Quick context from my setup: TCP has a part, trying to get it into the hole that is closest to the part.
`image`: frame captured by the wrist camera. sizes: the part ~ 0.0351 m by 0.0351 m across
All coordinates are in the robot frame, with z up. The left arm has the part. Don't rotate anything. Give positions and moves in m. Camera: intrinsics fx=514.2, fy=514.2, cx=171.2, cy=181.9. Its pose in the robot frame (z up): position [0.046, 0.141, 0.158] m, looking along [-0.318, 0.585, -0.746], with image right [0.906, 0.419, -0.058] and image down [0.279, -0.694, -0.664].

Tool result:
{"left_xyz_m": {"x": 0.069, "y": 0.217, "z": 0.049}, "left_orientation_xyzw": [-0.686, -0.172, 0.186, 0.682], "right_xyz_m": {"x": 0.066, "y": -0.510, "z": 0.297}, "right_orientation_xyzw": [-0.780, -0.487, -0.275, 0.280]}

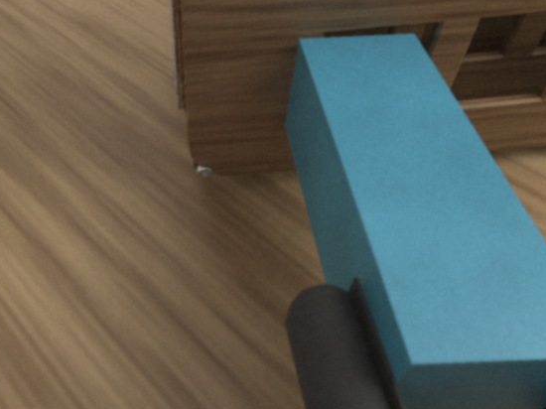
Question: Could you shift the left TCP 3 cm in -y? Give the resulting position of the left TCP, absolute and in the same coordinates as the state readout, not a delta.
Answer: {"x": 0.069, "y": 0.187, "z": 0.049}
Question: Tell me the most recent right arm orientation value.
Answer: [-0.780, -0.487, -0.275, 0.280]
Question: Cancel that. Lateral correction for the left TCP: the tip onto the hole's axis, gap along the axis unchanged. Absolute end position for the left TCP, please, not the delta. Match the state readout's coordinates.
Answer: {"x": 0.077, "y": 0.221, "z": 0.050}
